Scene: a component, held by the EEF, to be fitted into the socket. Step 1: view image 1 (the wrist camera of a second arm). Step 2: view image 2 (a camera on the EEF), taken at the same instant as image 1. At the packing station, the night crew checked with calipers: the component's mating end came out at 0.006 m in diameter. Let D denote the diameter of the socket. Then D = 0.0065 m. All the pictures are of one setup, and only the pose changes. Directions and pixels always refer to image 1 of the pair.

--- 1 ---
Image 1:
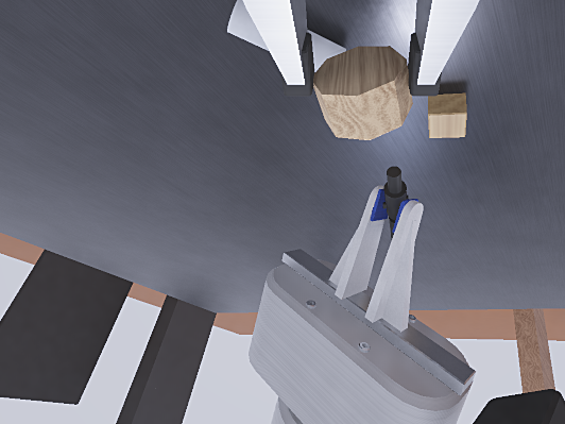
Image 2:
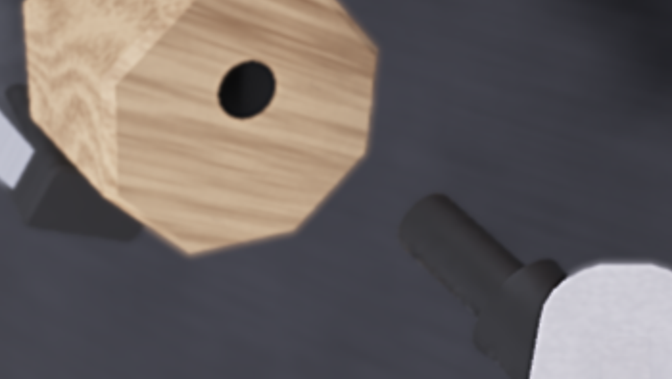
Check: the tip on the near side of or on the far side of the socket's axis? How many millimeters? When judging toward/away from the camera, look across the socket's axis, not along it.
far side, 0.1 mm
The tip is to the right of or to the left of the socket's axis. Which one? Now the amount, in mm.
right, 1.5 mm
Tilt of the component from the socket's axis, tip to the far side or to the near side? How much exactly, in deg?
near side, 10 degrees
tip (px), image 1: (393, 171)
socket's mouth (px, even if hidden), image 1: (377, 115)
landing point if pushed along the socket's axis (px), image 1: (381, 114)

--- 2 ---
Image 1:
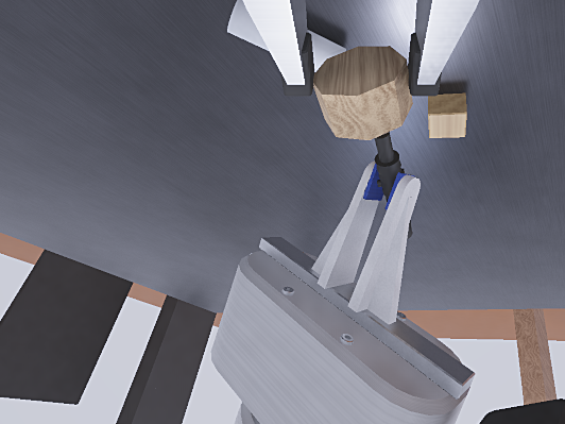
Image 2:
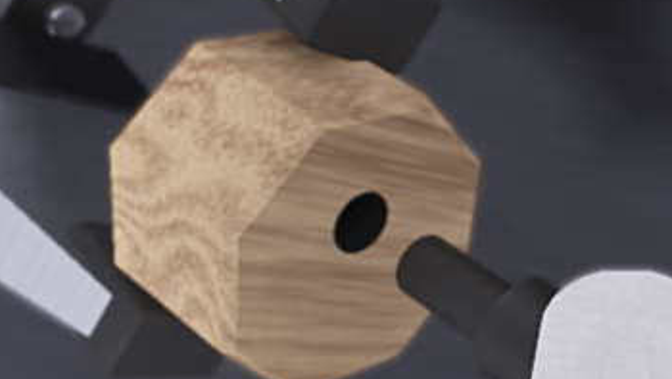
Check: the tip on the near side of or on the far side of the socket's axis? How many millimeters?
0.0 mm
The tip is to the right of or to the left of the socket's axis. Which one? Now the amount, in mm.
0.0 mm
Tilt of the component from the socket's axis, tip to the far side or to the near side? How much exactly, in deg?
0 degrees
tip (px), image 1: (381, 133)
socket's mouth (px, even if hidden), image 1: (377, 115)
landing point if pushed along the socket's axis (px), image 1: (377, 115)

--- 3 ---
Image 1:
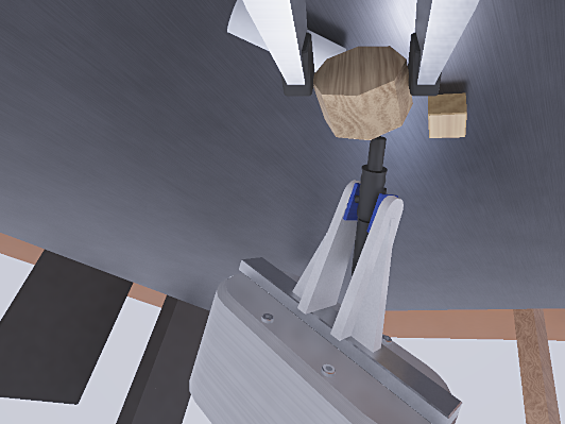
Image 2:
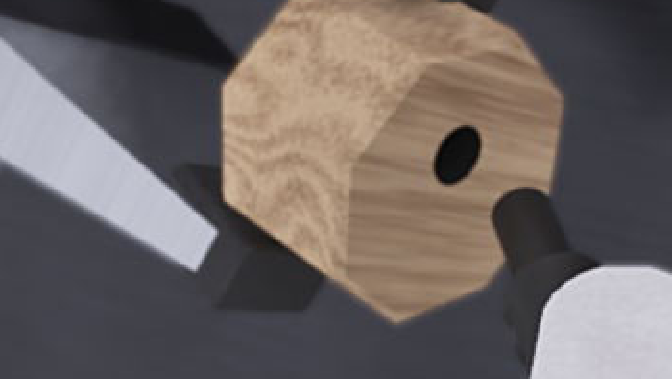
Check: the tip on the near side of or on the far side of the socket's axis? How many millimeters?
0.0 mm
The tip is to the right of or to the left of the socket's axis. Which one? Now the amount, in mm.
left, 1.4 mm
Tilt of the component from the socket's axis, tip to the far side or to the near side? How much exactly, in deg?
far side, 23 degrees
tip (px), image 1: (378, 137)
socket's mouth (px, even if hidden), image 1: (377, 115)
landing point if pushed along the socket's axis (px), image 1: (373, 116)
